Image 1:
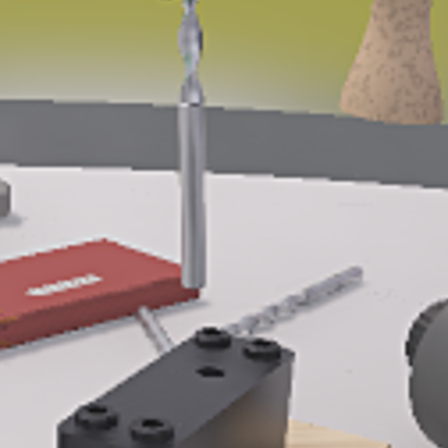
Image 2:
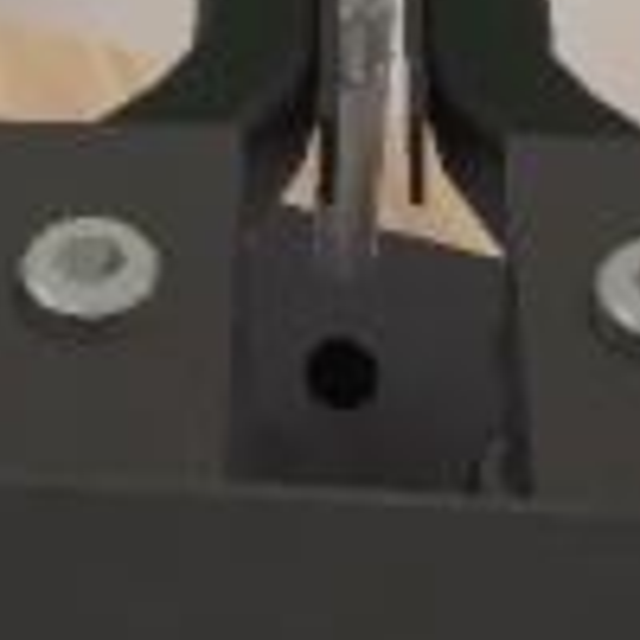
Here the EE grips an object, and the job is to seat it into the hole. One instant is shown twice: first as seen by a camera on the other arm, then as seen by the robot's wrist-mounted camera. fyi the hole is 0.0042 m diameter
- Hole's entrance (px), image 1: [211, 372]
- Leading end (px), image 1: [194, 286]
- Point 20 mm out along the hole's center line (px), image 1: [220, 244]
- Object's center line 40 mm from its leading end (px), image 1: [190, 15]
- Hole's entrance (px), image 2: [341, 372]
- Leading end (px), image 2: [344, 254]
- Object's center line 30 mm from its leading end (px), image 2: [357, 29]
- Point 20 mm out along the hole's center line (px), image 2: [335, 283]
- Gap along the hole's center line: 12.9 mm
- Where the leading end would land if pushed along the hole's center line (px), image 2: [347, 313]
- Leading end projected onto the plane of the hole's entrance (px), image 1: [188, 367]
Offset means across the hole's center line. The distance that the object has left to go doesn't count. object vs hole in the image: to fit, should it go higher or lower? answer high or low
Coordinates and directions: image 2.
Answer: low
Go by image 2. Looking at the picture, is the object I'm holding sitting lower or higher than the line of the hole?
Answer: higher
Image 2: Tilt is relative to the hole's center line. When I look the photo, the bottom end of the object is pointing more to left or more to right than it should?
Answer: left
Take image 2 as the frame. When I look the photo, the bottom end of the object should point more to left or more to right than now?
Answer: right
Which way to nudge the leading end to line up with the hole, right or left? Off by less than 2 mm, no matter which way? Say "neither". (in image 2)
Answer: neither
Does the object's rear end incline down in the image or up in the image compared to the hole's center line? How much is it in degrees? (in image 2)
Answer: Up, 5 degrees
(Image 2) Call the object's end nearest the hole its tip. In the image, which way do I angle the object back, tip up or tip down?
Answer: Tip up
